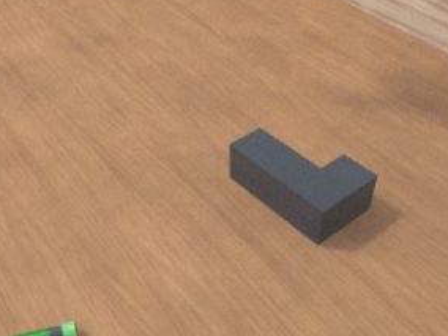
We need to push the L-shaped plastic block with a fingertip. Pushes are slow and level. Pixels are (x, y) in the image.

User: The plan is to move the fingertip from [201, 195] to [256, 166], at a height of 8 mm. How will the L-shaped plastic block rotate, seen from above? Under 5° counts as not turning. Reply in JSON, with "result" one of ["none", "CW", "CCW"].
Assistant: {"result": "CW"}
